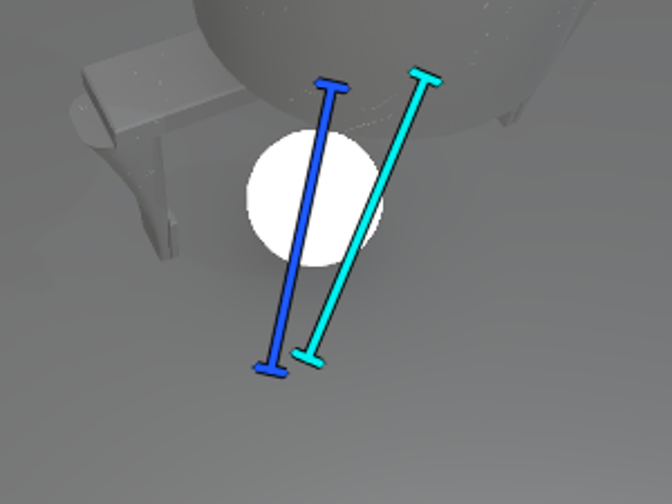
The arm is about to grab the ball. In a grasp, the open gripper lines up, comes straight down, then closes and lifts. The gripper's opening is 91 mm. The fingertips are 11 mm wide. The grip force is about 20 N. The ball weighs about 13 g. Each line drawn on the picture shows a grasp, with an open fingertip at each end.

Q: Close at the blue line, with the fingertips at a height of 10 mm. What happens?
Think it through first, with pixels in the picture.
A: Open fingertips: [270, 370] and [332, 85]
Way in: clear.
The fingers overlap it by 25 mm from their tips.
Width at the pads: 34 mm
Once gripped, the pads press on it head-on.
Weight: about 13 g
Center of mass: [314, 198], 2 mm horizontally from the middle of where it's gripped
The pads can hold that.
Answer: It's held firmly, and lifts cleanly.
